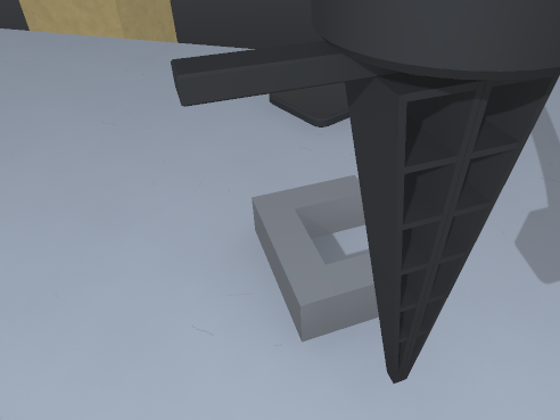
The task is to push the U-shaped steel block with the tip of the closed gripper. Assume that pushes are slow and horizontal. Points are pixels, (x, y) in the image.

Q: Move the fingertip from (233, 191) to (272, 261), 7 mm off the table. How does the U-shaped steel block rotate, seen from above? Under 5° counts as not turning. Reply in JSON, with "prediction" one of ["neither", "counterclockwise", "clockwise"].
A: {"prediction": "counterclockwise"}
